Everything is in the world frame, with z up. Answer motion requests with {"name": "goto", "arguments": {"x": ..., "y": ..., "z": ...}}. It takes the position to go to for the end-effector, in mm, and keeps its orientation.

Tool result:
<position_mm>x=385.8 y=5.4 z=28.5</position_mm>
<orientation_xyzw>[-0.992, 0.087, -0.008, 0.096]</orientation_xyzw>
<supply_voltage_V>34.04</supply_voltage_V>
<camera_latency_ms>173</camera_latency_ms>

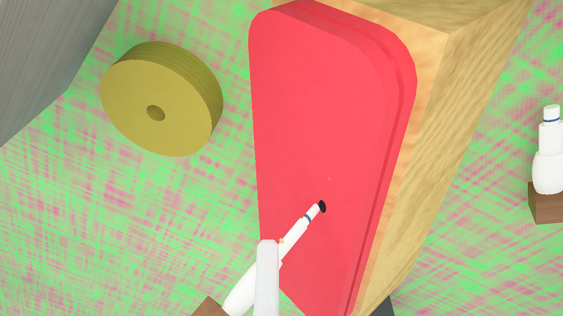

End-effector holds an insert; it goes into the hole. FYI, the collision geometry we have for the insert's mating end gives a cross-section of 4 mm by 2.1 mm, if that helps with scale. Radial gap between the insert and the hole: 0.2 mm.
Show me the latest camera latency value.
173 ms
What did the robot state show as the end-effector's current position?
x=385.8 y=5.4 z=28.5
